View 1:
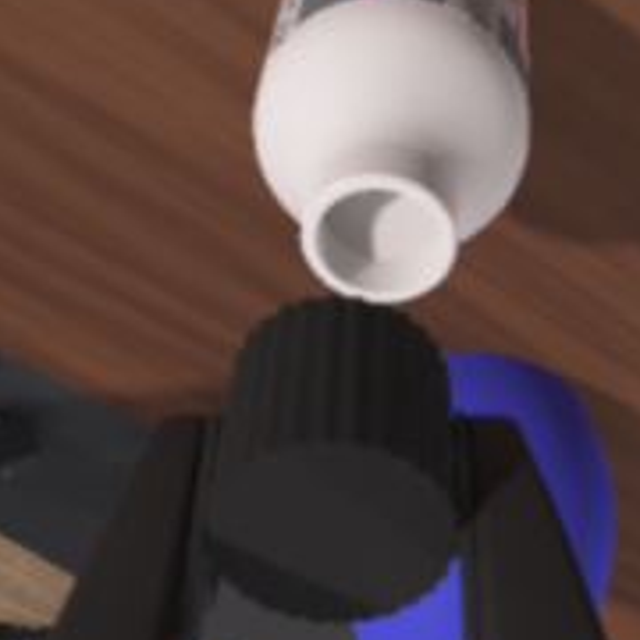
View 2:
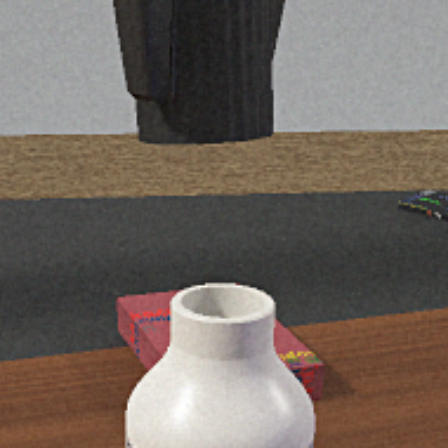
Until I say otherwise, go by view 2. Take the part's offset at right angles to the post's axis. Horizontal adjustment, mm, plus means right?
4.4 mm
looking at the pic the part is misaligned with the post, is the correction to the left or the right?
to the right
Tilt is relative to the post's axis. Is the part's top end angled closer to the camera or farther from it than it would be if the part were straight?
It's angled farther from the camera.
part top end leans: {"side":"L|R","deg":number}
{"side":"L","deg":4}
